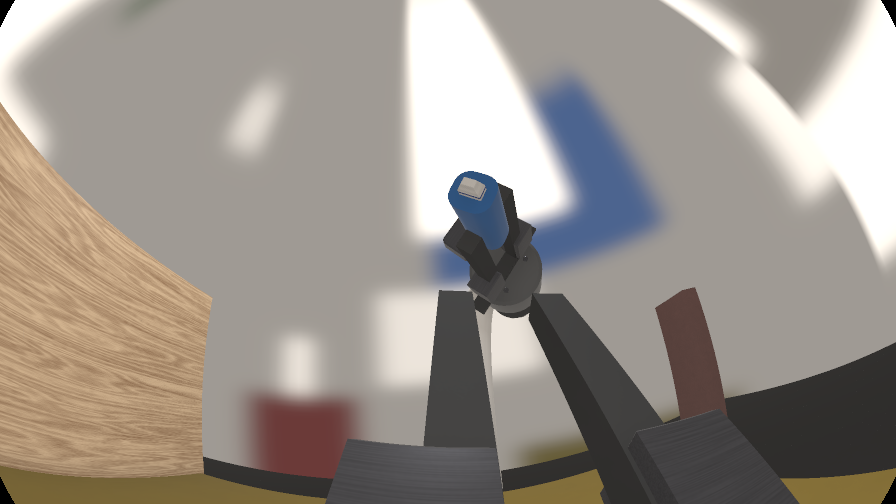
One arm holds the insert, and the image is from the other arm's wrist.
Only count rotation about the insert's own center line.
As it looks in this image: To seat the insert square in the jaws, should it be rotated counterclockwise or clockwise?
clockwise
